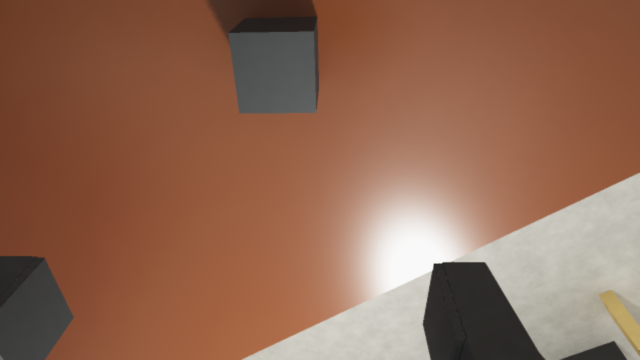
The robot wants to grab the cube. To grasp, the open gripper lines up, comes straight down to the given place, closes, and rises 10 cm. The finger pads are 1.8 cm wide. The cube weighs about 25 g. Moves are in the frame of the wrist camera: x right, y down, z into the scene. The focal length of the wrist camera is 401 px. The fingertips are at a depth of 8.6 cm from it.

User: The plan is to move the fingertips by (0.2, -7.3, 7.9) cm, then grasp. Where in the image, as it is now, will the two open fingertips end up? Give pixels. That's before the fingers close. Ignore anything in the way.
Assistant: (188, 60) and (380, 59)

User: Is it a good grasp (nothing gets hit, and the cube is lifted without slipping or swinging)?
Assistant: Yes.

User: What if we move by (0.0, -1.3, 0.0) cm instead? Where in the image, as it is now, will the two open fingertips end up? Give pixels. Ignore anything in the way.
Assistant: (61, 228) and (427, 232)

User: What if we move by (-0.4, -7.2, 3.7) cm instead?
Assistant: (127, 23) and (382, 21)
